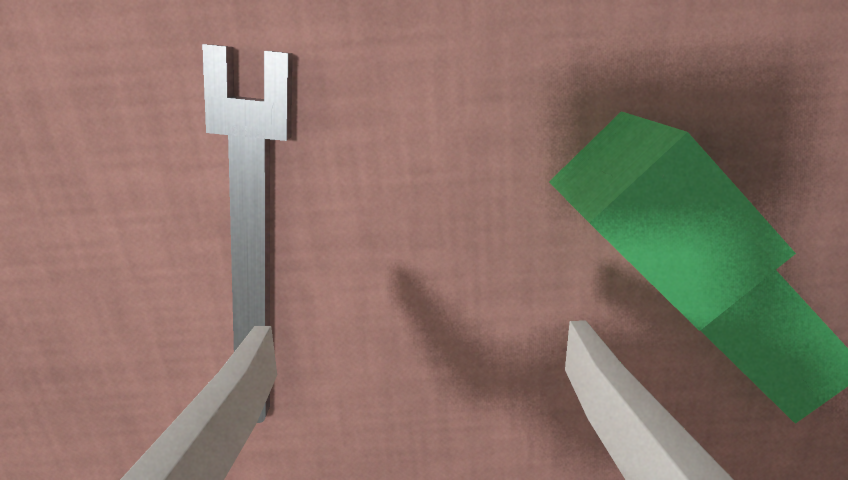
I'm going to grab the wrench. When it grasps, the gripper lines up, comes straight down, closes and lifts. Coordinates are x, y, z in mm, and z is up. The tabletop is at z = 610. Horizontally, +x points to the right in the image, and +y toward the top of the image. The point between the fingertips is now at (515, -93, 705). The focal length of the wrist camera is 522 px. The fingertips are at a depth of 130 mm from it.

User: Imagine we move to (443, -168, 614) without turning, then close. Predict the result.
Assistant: It's held firmly, and lifts cleanly.
